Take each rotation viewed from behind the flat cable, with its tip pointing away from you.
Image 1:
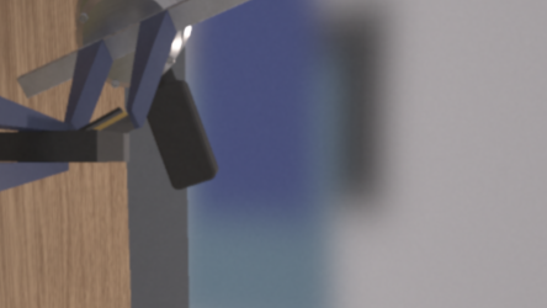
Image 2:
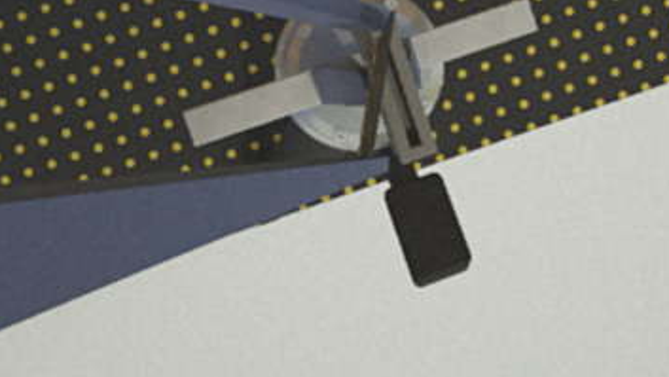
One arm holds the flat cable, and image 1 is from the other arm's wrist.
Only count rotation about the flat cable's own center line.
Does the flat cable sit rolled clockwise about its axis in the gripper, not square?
Yes
